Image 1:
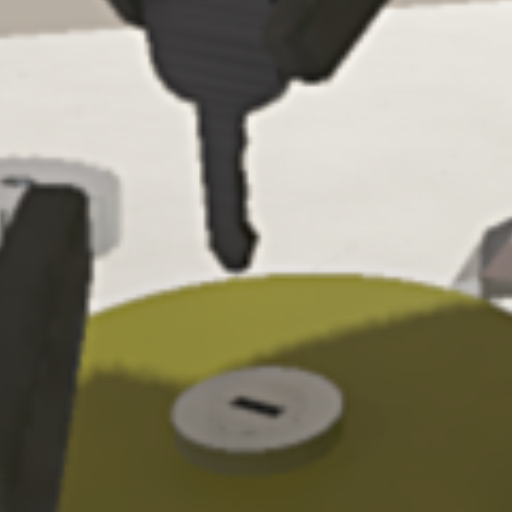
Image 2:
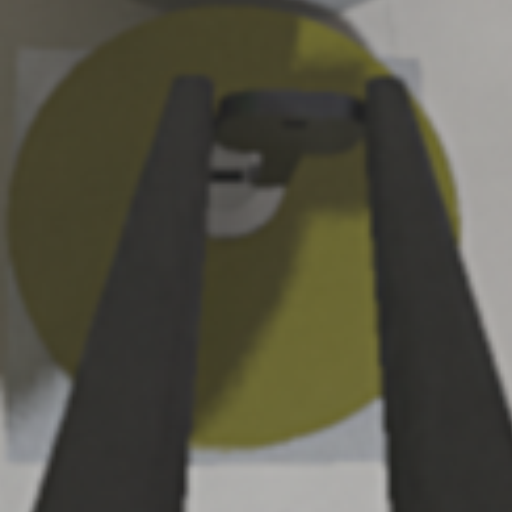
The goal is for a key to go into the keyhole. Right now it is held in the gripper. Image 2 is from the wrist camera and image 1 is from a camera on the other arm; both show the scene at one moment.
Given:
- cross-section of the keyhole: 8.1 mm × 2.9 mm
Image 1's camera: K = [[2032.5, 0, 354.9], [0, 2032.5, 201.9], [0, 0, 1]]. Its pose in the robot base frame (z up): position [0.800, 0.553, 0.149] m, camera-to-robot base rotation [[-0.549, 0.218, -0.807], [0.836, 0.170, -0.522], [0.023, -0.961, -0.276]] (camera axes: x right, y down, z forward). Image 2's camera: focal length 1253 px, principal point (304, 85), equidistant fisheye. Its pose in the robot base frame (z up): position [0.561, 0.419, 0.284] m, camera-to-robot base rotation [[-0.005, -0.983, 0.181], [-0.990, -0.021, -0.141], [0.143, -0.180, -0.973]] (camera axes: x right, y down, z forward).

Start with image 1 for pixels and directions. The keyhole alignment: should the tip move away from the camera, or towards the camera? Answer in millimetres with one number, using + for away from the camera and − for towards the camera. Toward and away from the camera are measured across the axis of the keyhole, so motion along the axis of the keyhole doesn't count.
-8
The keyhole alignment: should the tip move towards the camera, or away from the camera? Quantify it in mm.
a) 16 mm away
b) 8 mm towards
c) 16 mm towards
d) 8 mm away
b
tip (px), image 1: (237, 270)
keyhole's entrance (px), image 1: (257, 407)
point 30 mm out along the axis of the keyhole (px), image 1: (240, 208)
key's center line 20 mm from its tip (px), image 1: (226, 135)
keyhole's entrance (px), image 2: (223, 176)
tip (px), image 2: (263, 181)
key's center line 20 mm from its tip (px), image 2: (276, 151)
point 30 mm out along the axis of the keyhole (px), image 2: (237, 132)
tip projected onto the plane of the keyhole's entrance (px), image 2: (253, 204)
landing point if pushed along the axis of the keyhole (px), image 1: (247, 381)
